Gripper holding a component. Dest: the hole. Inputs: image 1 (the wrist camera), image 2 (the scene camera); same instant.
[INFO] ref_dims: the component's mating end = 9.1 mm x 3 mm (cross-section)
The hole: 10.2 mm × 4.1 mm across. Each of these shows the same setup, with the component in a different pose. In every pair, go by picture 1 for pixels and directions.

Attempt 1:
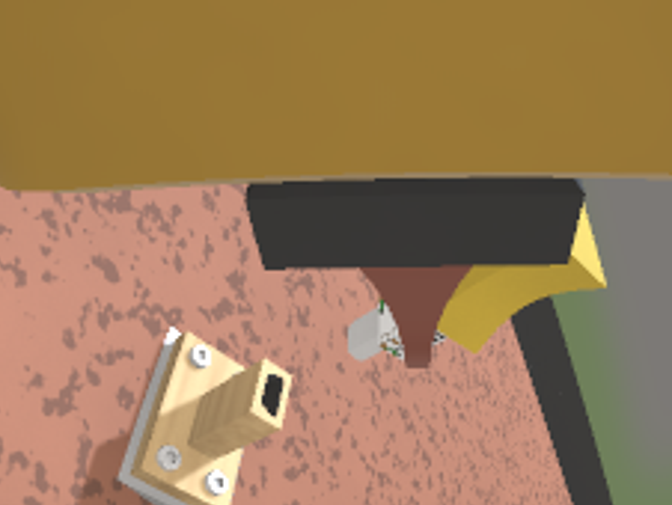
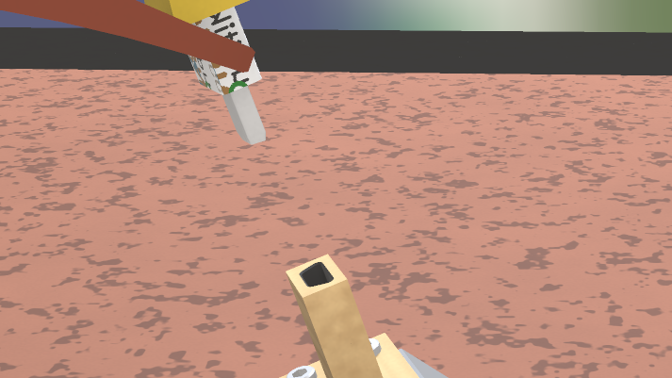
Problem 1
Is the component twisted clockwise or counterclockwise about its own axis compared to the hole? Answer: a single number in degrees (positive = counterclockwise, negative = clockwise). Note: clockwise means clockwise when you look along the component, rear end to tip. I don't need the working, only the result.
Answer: 7

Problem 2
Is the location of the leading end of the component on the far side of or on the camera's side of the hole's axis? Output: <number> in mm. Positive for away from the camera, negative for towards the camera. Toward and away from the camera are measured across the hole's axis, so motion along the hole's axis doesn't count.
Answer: -0.9
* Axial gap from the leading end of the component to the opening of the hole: 27.0 mm

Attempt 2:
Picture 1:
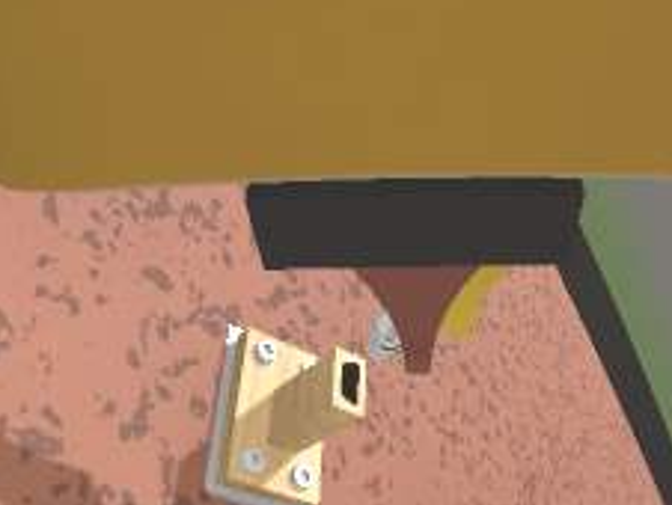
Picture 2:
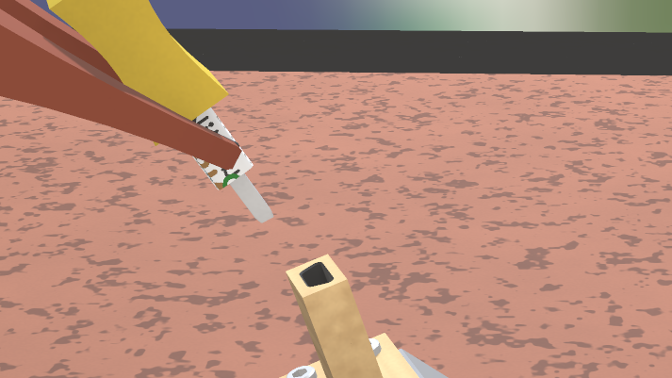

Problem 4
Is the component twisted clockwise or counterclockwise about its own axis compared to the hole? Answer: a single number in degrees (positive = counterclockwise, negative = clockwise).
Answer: 0

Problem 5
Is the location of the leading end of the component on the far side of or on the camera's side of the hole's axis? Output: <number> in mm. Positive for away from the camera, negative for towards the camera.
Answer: -2.9
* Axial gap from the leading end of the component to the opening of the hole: 13.9 mm

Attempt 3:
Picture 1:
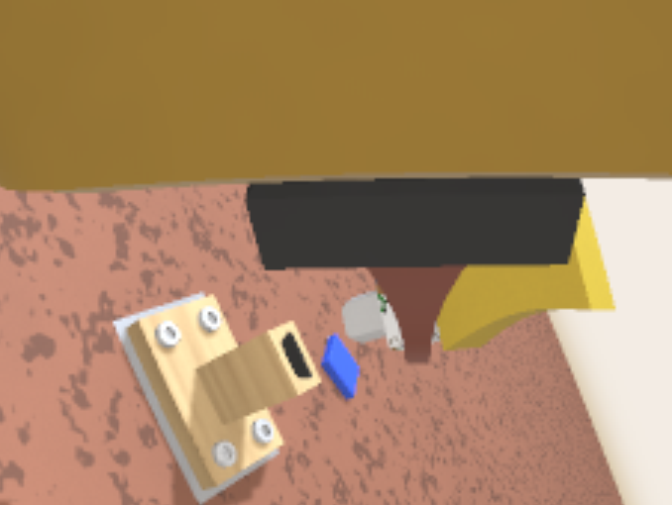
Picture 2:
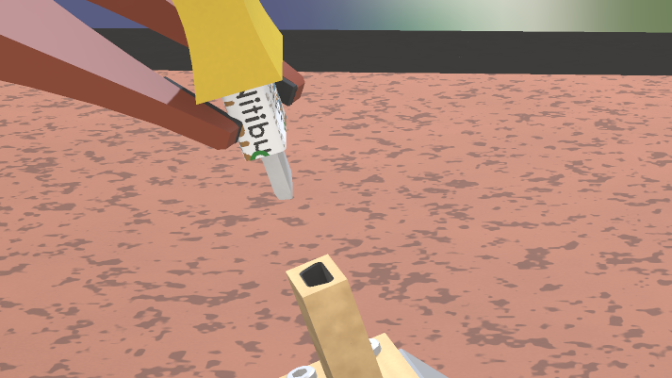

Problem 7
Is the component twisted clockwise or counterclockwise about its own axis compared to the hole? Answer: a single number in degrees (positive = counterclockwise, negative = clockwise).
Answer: -15
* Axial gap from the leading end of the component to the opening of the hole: 15.9 mm
